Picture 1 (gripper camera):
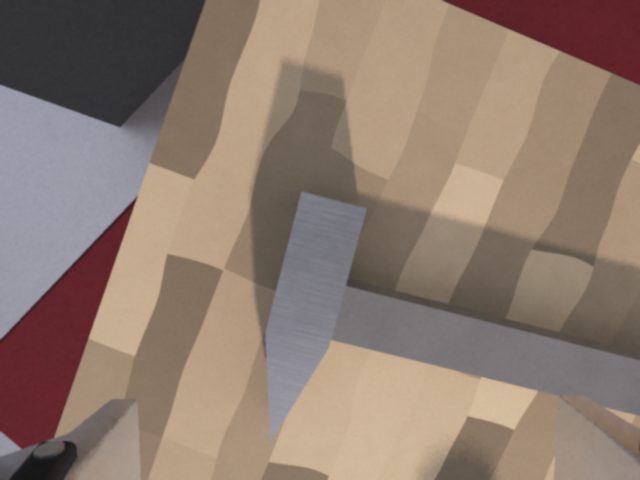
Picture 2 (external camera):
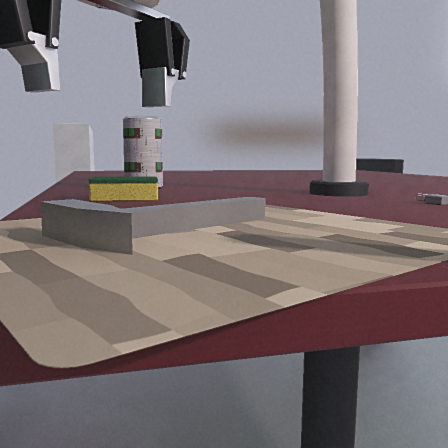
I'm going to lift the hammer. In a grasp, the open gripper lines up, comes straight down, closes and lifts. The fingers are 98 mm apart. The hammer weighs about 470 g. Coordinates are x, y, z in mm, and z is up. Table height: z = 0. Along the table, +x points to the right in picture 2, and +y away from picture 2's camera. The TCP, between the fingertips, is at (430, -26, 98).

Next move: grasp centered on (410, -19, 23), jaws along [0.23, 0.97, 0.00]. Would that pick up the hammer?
Yes.
